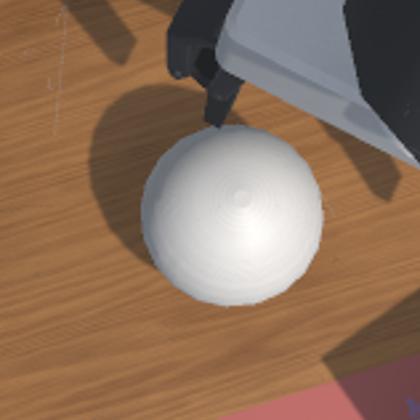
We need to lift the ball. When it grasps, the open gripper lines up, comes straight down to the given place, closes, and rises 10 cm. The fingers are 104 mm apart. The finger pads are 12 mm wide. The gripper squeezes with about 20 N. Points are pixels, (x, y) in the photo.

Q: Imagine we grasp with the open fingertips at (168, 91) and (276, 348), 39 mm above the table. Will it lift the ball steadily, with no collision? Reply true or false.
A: true
